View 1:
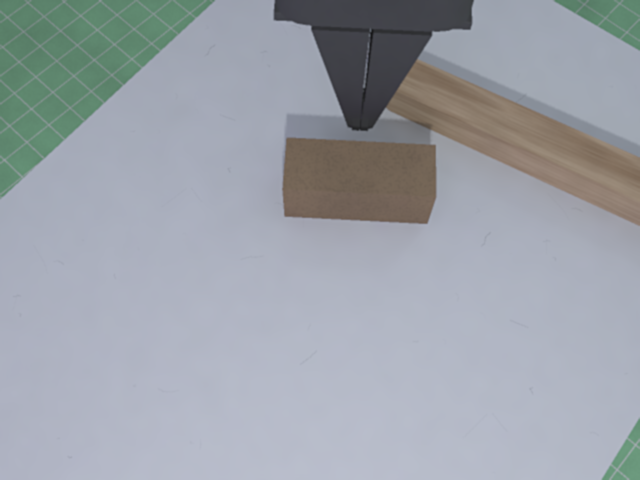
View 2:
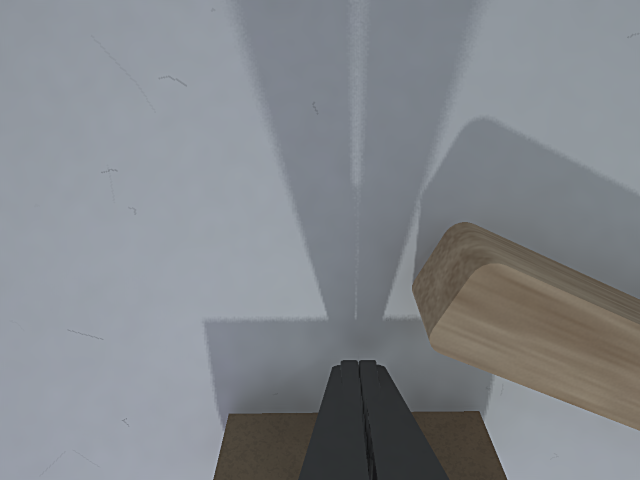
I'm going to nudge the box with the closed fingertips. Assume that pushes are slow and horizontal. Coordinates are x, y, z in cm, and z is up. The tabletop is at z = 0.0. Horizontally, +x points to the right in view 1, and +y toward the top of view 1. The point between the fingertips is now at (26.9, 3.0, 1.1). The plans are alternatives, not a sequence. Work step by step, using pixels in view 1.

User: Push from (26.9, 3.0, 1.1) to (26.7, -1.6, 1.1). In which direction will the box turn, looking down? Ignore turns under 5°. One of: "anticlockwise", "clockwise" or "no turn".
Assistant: Center of mass: (358, 181)
Path: (360, 124) to (357, 189)
The line of the push goes through the center of mass.
That leaves almost no lever to turn it.
Answer: no turn

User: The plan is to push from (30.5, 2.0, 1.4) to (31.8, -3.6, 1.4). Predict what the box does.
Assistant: Center of mass: (358, 181)
Path: (418, 136) to (444, 216)
Looking along the push, its line passes 4.5 cm left of the center of mass.
Pushing on the left turns it clockwise.
Answer: It slides, and turns clockwise by about 35° (seen from above).

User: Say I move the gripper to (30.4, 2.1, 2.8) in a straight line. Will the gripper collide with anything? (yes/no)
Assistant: Path of the gripper's tip: (360, 124) to (419, 122)
Height above the table: 1.1 cm to 2.8 cm
Nothing is in the way.
Answer: no

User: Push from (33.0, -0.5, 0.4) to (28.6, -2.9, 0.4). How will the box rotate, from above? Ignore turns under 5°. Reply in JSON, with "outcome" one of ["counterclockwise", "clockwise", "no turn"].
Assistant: Center of mass: (358, 181)
Path: (458, 179) to (389, 214)
Looking along the push, its line passes 2.2 cm left of the center of mass.
Pushing on the left turns it clockwise.
Answer: {"outcome": "clockwise"}

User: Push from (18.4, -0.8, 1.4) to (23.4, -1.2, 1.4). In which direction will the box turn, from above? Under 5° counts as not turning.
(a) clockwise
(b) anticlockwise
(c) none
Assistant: Center of mass: (358, 181)
Path: (221, 174) to (304, 180)
Looking along the push, its line passes 0.1 cm left of the center of mass.
That leaves almost no lever to turn it.
Answer: c
